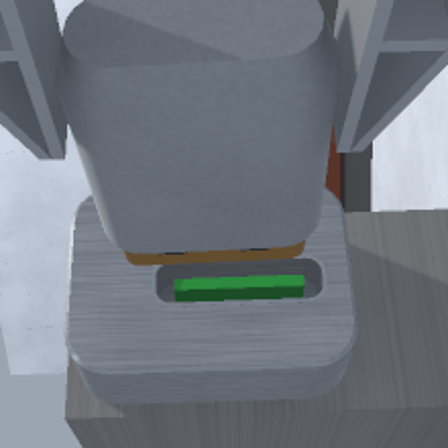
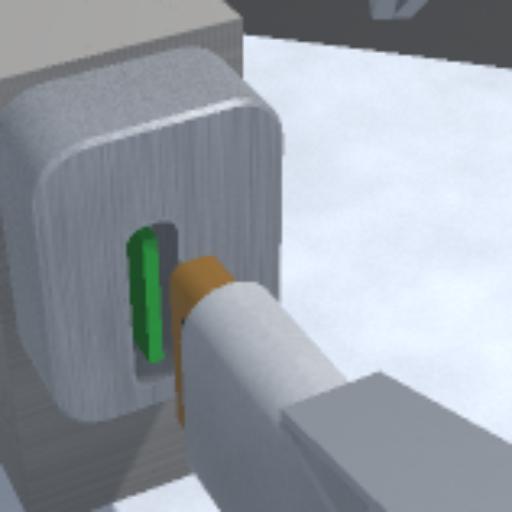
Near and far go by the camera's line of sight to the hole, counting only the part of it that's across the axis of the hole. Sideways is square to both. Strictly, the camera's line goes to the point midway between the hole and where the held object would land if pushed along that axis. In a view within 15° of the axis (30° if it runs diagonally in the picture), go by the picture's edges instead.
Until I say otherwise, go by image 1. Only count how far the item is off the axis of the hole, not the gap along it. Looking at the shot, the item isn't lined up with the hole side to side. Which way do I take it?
Right
